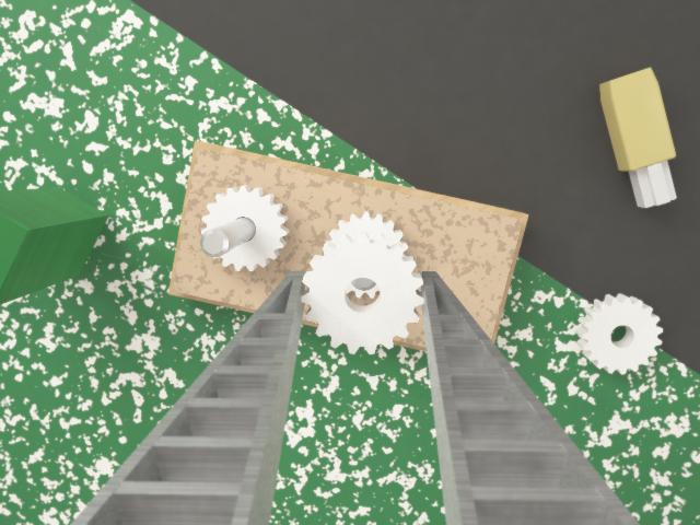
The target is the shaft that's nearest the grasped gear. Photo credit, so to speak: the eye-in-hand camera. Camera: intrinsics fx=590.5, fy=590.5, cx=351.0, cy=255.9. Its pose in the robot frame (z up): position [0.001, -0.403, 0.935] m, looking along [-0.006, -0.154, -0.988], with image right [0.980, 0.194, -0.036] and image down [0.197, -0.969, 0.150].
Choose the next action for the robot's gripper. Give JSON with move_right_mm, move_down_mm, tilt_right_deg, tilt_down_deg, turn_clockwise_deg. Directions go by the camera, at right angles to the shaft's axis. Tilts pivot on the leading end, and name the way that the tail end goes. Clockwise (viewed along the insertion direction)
{"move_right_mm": 0.0, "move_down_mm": 0.0, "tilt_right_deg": 0, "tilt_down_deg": 0, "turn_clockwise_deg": 0}
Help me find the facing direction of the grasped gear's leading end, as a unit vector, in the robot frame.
[0.00, 0.00, -1.00]
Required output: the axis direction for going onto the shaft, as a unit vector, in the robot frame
[0.00, 0.00, -1.00]
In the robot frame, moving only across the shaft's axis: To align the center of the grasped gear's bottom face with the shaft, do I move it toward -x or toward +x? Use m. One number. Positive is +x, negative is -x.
0.0001
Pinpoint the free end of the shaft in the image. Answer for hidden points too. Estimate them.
(364, 277)
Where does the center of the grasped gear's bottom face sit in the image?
(362, 289)
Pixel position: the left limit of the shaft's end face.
(353, 277)
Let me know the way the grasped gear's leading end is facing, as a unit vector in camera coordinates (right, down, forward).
[0.03, -0.15, 0.99]
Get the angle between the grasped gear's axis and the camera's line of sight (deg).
12 degrees
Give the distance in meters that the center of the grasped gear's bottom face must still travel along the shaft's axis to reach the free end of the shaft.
Can't tell exactly from nearly end-on: roughly 0.0100 to 0.0280 m. A side view would help.
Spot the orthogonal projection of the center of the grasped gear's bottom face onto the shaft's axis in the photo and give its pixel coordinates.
(363, 289)
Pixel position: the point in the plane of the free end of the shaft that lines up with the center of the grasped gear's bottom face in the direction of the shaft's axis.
(363, 277)
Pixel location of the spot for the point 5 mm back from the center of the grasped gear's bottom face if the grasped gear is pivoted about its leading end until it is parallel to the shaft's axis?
(362, 293)
